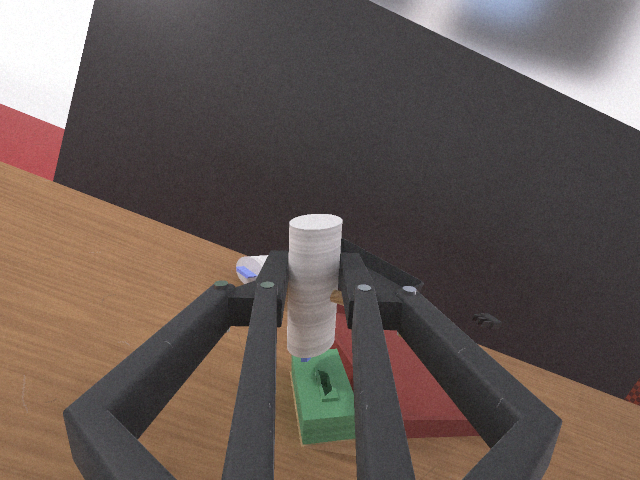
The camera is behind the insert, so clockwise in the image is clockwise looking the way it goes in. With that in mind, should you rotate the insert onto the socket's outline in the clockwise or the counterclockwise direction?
Rotate it in the counterclockwise direction.
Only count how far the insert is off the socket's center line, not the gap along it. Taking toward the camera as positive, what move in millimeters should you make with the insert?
10.1 mm
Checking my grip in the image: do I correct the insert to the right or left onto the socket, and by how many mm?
Right, 7.4 mm
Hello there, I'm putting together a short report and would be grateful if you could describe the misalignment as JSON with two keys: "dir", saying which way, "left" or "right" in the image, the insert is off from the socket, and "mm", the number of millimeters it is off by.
{"dir": "left", "mm": 7.4}
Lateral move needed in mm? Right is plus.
7.4 mm
